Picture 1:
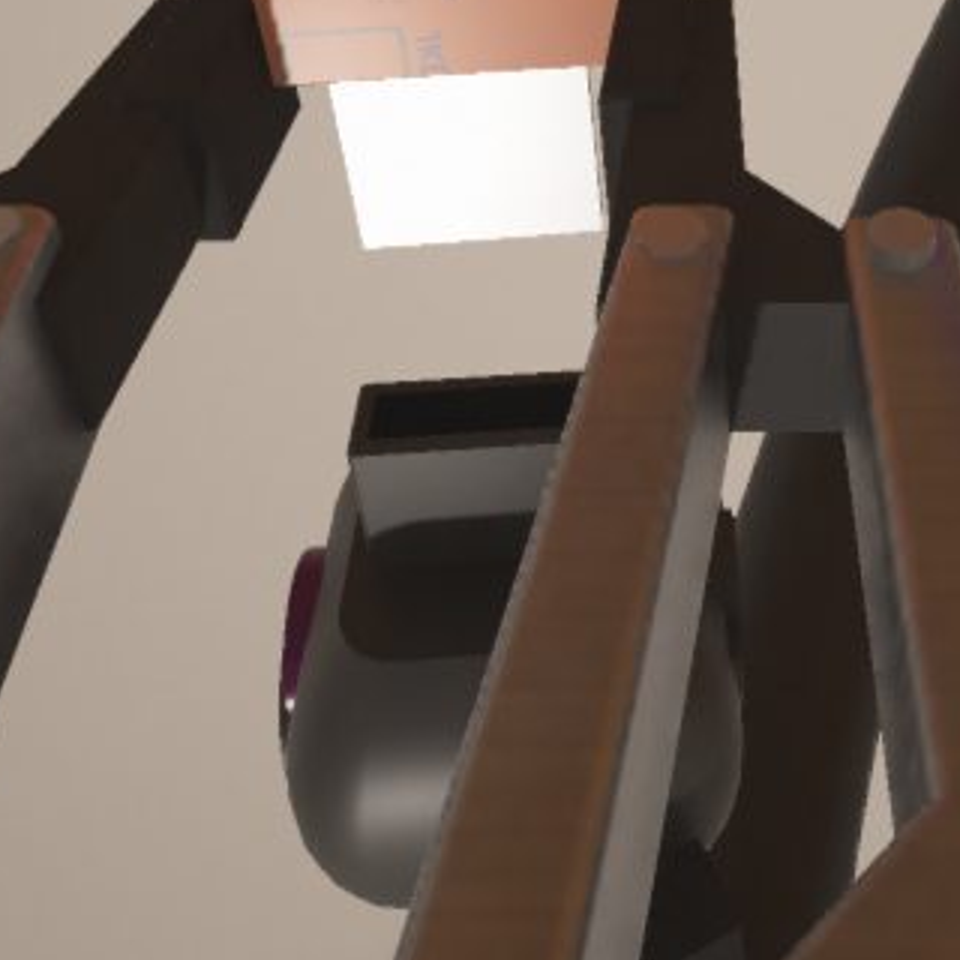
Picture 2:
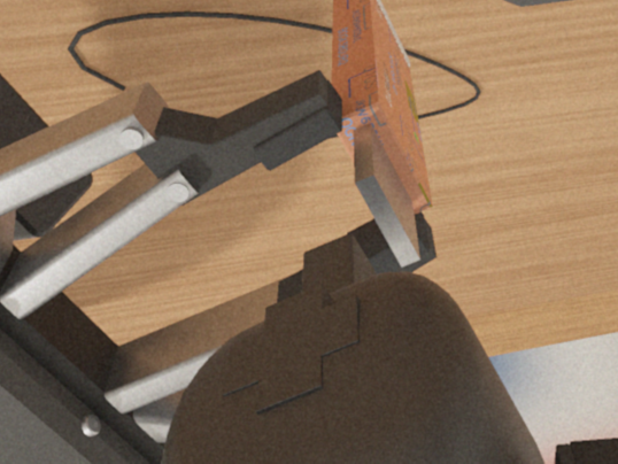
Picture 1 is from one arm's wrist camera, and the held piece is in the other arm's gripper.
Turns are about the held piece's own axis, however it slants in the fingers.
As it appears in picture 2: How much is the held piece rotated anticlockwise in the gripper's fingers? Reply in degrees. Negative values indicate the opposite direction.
23
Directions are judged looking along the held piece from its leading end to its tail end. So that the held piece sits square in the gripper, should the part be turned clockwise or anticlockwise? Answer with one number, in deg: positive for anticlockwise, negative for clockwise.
23
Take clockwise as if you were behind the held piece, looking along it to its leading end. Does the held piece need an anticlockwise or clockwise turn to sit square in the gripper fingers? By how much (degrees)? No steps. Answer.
23° clockwise
